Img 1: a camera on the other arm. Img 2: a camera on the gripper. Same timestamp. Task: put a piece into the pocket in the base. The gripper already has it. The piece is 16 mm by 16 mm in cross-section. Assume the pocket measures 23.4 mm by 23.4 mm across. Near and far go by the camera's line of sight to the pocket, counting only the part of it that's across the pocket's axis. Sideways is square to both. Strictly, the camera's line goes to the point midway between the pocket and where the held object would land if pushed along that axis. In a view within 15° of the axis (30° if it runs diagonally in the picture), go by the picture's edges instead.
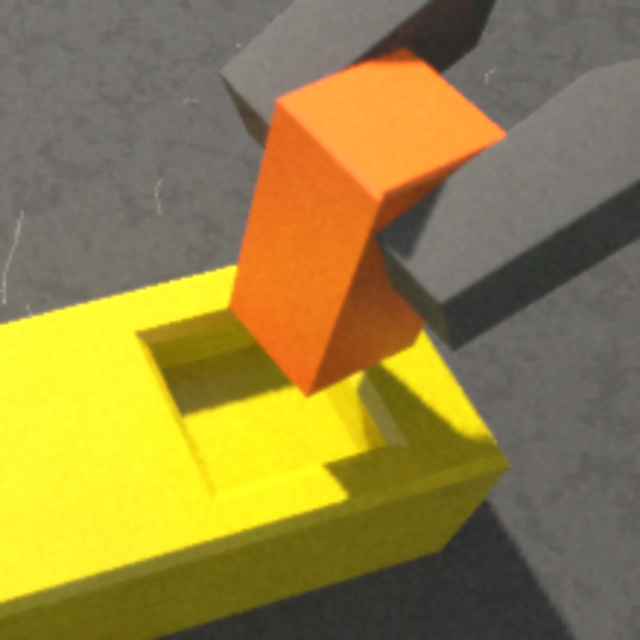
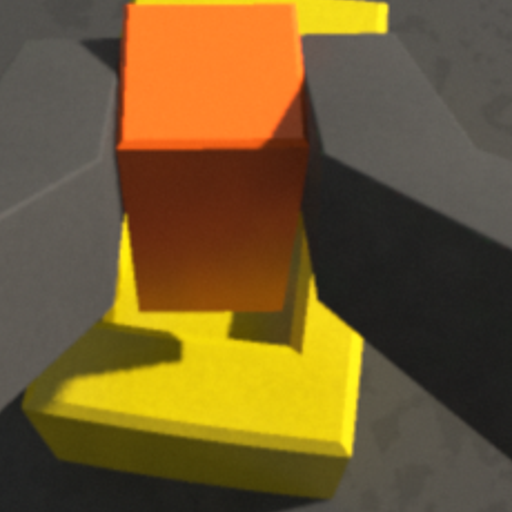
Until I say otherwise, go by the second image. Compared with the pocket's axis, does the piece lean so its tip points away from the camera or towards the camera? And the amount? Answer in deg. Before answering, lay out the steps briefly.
If it were straight, the piece would be seen about 26° from end-on
It's seen about 27° from end-on
Its rear end leans 27 - 26 = 1° away from the camera, so its tip points towards the camera
=> Towards, 1 degree
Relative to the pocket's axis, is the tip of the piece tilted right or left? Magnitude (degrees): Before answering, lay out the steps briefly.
Tip at x=209, y=251
30 mm back along its center line: x=211, y=98
If it were straight, that would be at x=198, y=105
The difference has a component of 13.0 px right
At about 11.04 px/mm, that's 13.0 / 11.04 = 1.2 mm
Its rear end leans asin(1.2 / 30) = 2° that way, so its tip points left
=> Left, 2 degrees
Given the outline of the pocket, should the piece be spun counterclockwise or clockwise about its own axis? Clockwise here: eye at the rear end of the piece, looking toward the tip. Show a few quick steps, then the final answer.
Across its tip, its midline runs from x=144, y=252 to x=272, y=250
Matched to the pocket, that would run from x=146, y=242 to x=272, y=260
So it's rolled about 10° counterclockwise
=> Clockwise
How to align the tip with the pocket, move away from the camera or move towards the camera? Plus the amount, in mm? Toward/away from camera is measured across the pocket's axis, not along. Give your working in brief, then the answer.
The second image: tip at x=209, y=251, pocket at x=209, y=246
The first image: tip at x=318, y=327, pocket at x=266, y=386
Let g be the gap along the axis, d the offset away from the second image's camera, and s the offset to the right in the second image
s ≈ -0.1 mm
In the second image it looks -0.7 mm out along the axis: 0.45 g + 0.9 d = -0.7
In the first image it looks 9.1 mm out along the axis: 0.58 g - 0.67 d + 0.46 s = 9.1
Solving: g = 9.4 mm, d = -5.5 mm
=> Away, 5.5 mm
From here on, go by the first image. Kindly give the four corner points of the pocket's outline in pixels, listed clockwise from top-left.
x=148, y=338, x=307, y=296, x=391, y=438, x=220, y=487
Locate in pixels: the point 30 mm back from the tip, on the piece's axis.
x=382, y=149
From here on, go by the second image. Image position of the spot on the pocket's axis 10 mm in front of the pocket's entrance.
x=206, y=208
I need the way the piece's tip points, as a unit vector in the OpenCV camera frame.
[-0.03, 0.64, 0.77]
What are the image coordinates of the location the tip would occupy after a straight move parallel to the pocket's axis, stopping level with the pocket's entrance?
x=211, y=284
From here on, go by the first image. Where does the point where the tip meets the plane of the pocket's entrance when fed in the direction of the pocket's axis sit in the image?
x=300, y=370
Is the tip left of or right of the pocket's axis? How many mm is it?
Right, 3.1 mm
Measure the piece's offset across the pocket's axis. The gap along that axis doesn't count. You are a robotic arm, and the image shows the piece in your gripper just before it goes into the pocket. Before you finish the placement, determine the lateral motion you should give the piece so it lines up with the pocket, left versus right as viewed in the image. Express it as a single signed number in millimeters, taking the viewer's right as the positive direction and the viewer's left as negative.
-3.1 mm
